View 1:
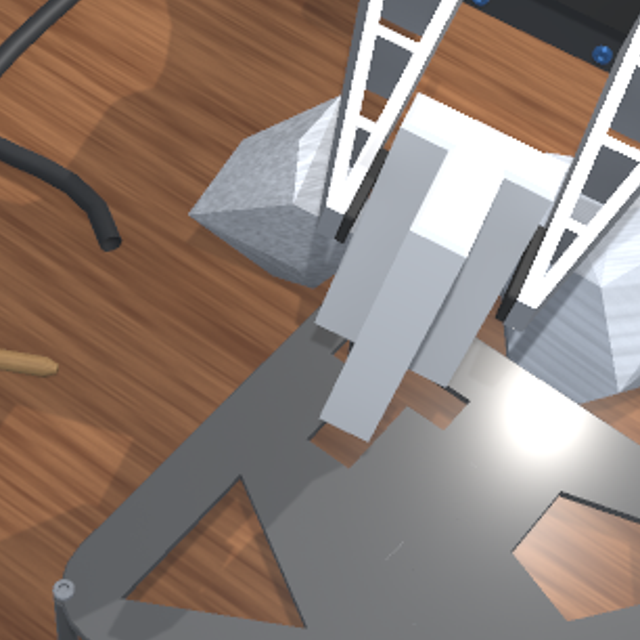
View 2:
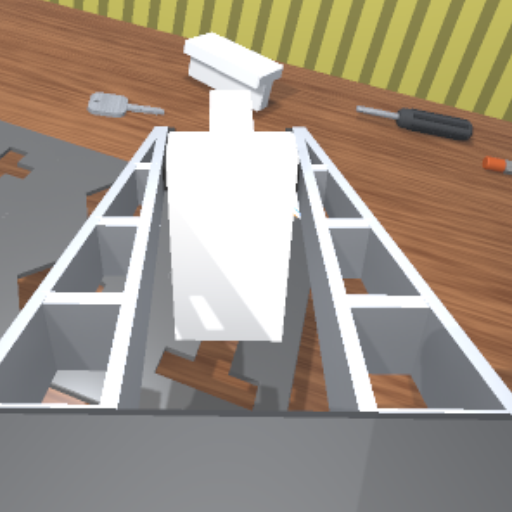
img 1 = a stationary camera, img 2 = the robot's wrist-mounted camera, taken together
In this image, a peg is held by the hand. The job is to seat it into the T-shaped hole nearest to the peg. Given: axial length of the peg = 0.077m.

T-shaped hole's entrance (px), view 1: (371, 407)
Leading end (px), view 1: (369, 377)
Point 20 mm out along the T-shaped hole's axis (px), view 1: (379, 361)
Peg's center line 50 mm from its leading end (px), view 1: (429, 257)
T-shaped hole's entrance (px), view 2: (216, 349)
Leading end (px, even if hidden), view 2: (228, 300)
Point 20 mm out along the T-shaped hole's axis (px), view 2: (226, 312)
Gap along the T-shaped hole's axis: 20.1 mm
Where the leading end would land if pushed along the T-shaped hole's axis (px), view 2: (218, 337)
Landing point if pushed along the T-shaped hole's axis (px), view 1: (361, 423)

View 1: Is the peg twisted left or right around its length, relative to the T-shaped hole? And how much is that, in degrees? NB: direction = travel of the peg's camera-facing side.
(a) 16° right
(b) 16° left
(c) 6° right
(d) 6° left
a

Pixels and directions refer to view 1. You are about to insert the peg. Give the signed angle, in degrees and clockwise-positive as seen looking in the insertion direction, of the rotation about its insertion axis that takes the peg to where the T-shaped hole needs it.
+16°

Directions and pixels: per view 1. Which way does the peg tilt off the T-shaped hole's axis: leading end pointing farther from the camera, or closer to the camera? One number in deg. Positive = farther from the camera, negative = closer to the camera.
0

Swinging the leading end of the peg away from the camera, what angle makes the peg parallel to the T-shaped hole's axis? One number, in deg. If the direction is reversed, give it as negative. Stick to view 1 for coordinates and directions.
0

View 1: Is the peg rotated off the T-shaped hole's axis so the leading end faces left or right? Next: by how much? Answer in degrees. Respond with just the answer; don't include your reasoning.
Left, 10°

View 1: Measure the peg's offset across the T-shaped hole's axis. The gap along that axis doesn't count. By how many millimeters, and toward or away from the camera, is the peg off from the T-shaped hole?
5.1 mm toward the camera.
